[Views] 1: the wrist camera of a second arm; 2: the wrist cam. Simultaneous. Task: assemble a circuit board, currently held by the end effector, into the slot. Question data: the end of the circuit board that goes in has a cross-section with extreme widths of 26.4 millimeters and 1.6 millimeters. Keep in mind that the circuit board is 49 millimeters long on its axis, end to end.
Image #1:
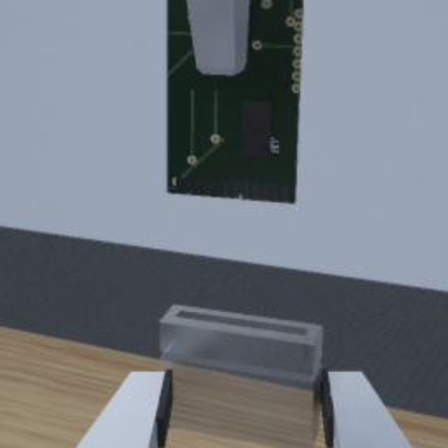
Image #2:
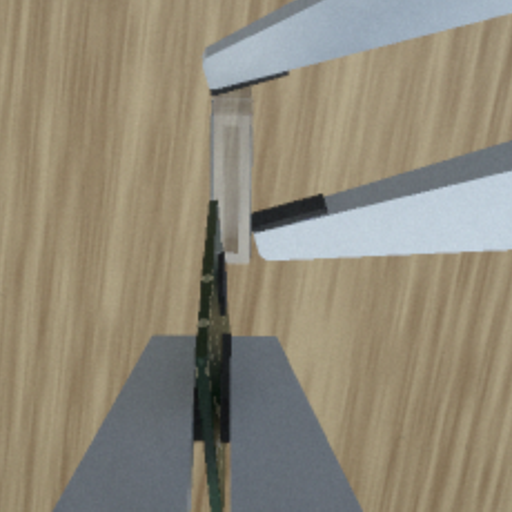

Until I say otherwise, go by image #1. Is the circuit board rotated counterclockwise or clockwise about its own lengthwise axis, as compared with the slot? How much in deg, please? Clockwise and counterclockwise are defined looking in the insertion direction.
5° counterclockwise

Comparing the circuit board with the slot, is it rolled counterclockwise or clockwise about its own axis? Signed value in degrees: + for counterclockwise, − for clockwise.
+5

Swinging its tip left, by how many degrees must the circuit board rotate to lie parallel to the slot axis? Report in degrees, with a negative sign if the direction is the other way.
-1

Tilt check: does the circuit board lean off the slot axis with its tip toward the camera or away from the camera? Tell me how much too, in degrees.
0°

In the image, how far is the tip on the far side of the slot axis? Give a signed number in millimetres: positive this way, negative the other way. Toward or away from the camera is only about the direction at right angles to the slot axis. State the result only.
+2.6

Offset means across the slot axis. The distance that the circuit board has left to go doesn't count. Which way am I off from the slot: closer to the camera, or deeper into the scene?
Deeper into the scene.

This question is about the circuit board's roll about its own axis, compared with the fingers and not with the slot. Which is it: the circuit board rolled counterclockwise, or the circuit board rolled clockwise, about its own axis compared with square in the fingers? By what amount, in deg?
5° counterclockwise

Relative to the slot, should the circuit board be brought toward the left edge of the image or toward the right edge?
It should be brought toward the right edge.

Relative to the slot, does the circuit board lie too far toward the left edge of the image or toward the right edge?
It lies too far toward the left edge.

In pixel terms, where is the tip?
(230, 197)

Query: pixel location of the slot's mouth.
(240, 322)

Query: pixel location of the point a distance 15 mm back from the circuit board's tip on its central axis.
(232, 125)

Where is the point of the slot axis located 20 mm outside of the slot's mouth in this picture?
(241, 231)

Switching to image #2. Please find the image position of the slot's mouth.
(231, 190)

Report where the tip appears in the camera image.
(219, 267)

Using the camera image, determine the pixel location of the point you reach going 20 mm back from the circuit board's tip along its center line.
(216, 327)

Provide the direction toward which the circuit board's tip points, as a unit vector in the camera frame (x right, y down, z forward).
[0.02, -0.23, 0.97]

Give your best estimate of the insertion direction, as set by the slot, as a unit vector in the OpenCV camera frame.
[0.00, -0.24, 0.97]

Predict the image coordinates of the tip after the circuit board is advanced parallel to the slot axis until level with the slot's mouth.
(222, 203)

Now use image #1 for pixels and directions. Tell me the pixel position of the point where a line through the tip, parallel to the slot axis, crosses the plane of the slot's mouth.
(230, 317)

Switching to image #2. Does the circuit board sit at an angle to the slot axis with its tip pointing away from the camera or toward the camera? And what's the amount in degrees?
1° away

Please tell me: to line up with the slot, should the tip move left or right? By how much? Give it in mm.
1.7 mm right

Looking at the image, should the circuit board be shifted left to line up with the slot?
No
